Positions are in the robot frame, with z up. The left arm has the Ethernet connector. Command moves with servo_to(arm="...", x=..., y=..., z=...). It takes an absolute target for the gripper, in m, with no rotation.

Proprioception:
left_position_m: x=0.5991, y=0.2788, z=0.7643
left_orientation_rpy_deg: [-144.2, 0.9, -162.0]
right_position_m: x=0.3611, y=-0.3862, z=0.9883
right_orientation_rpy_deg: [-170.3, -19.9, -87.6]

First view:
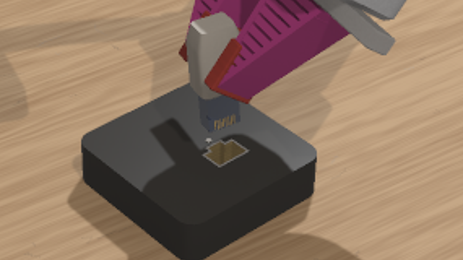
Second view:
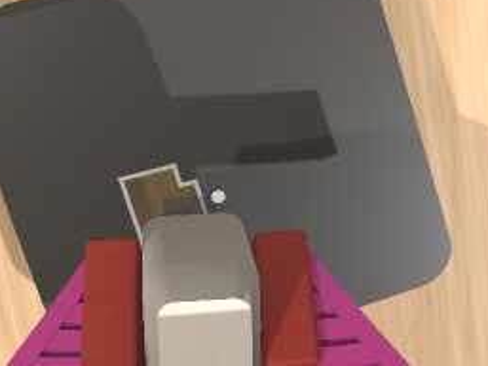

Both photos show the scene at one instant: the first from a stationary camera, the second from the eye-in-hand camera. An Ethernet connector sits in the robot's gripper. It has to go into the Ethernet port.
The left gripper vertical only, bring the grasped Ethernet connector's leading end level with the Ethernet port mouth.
servo_to(arm="left", x=0.5991, y=0.2788, z=0.7543)

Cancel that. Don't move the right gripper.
servo_to(arm="right", x=0.3611, y=-0.3862, z=0.9883)
